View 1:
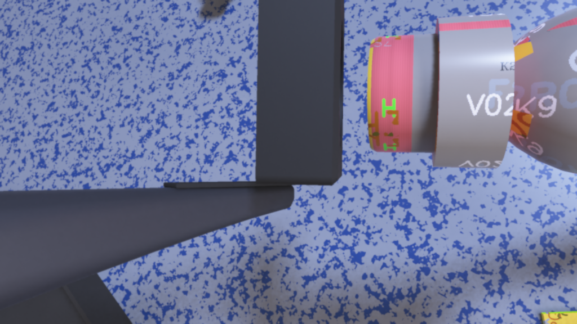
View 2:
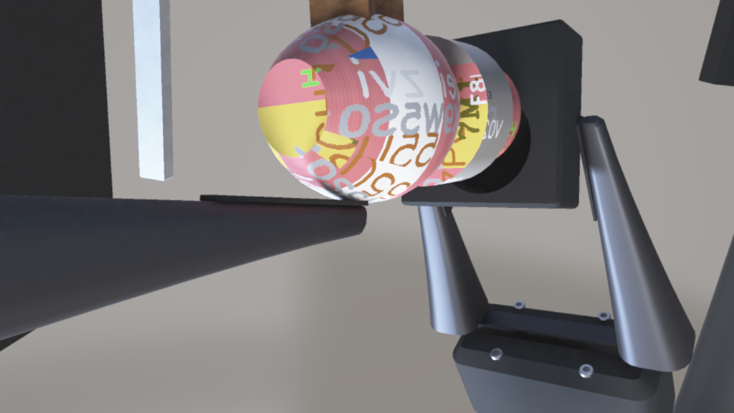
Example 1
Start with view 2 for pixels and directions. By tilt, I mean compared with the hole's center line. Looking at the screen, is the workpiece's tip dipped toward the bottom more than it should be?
No

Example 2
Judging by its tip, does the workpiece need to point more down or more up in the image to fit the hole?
down

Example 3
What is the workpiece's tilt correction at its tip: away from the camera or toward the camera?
The tip needs 3° toward the camera.

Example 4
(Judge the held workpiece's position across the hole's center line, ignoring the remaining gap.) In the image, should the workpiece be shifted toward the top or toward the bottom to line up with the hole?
Toward the bottom

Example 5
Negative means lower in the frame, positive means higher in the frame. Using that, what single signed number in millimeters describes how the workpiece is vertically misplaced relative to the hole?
+7.1 mm

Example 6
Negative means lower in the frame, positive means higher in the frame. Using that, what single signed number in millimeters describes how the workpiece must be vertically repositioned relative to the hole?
-7.1 mm
